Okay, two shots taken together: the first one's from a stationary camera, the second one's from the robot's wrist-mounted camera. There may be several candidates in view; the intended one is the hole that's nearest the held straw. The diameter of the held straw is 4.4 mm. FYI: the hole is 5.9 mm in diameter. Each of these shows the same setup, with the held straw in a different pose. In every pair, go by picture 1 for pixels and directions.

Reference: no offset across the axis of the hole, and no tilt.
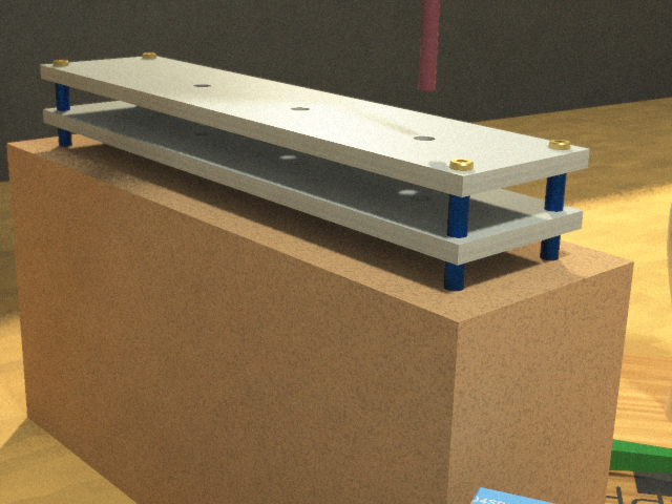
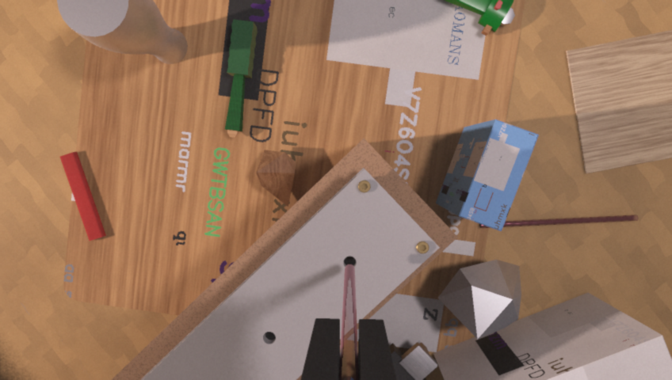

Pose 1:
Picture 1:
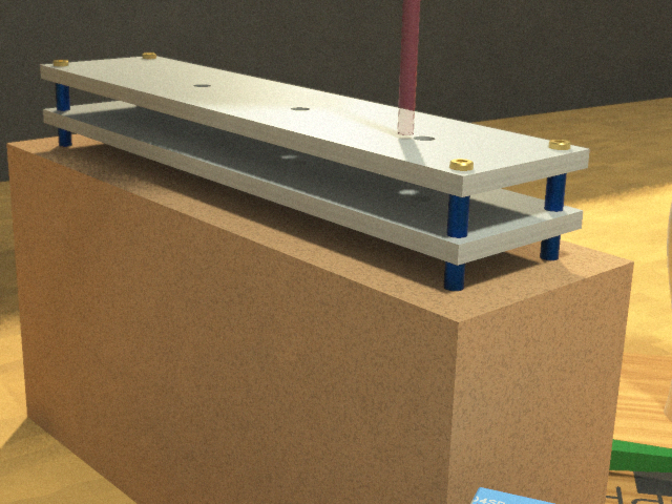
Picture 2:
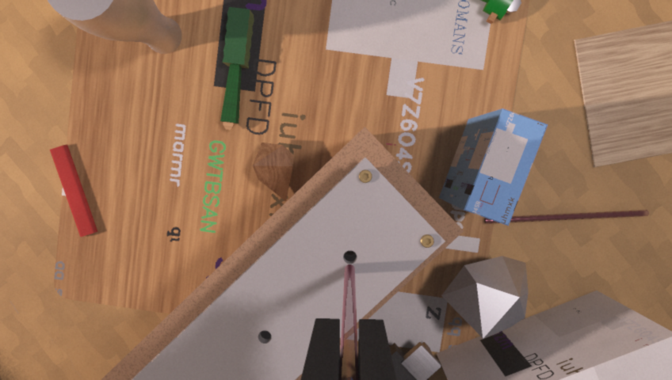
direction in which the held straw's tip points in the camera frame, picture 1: [-0.03, 0.95, 0.31]

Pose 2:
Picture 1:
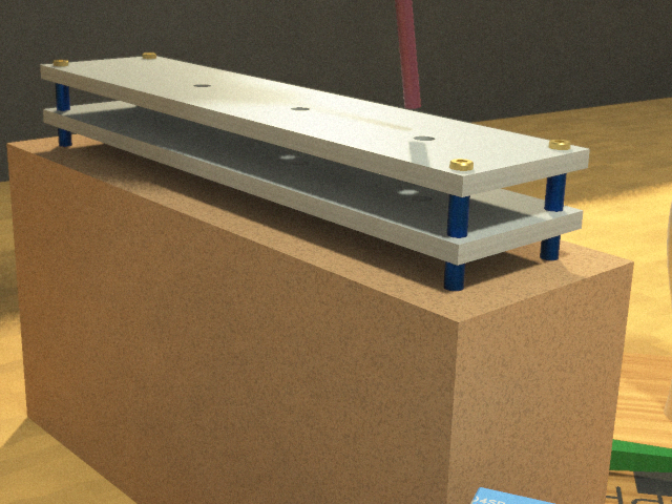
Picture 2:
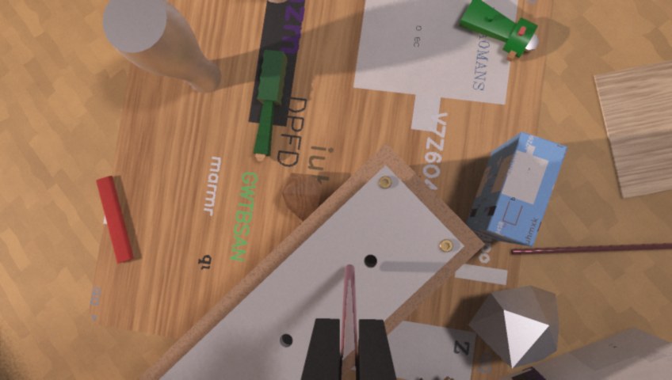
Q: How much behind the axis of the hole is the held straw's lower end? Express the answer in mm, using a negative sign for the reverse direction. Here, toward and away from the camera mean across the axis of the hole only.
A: 8.4
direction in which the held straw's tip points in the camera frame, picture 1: [0.11, 0.92, 0.37]

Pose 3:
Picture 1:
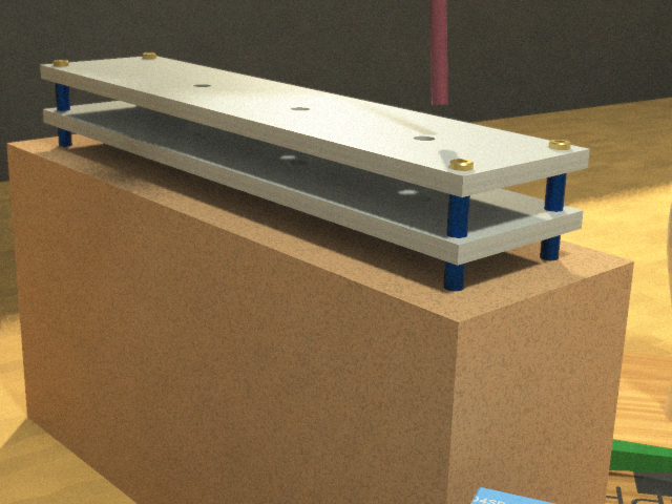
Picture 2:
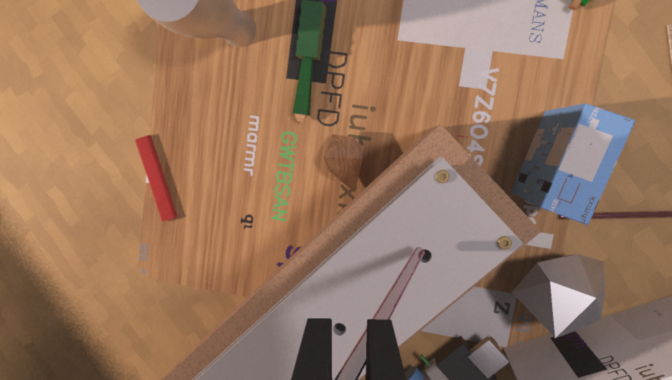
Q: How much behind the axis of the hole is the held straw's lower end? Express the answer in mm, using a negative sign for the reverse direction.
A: 2.9
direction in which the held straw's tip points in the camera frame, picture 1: [0.03, 0.99, 0.14]

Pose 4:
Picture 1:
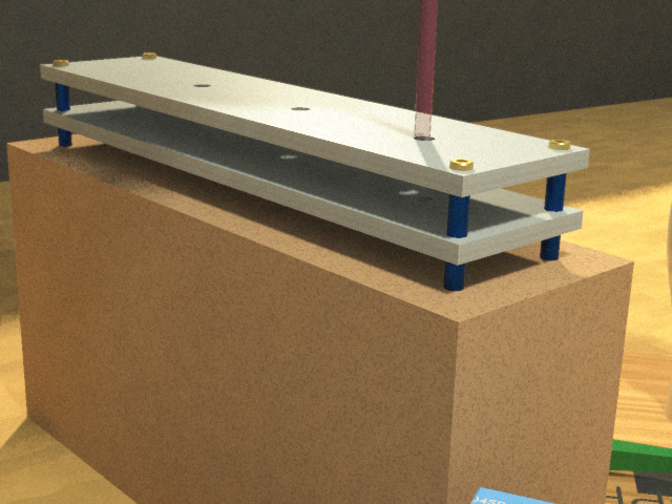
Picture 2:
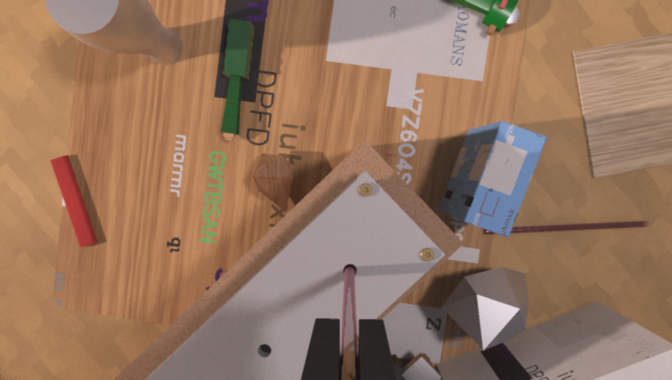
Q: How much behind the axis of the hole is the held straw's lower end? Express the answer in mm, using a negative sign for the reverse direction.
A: 0.2
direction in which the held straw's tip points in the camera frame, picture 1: [-0.03, 0.95, 0.31]

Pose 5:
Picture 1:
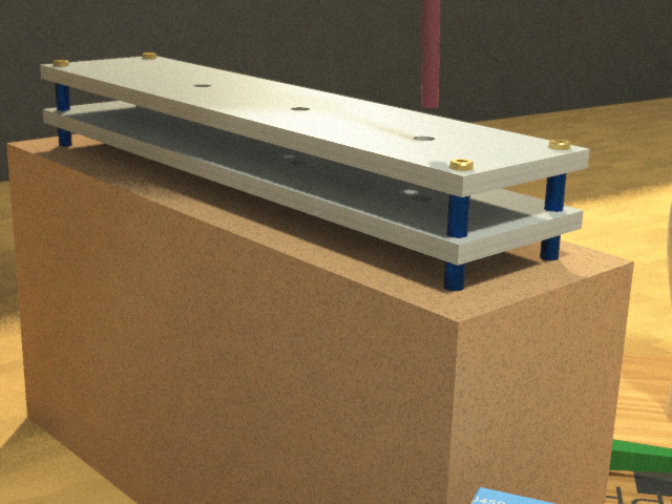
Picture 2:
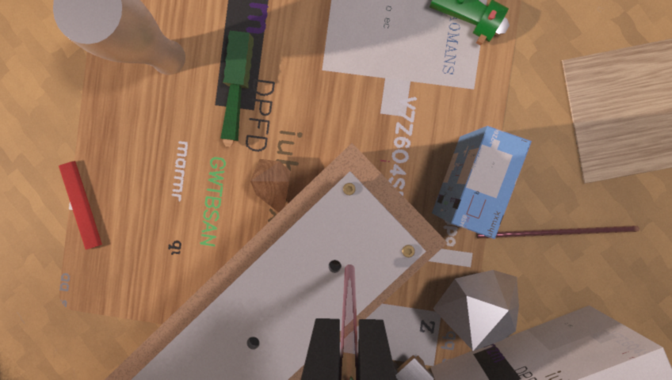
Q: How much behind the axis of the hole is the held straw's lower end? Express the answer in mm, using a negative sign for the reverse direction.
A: -6.9
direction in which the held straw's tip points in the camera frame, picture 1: [0.02, 0.94, 0.33]
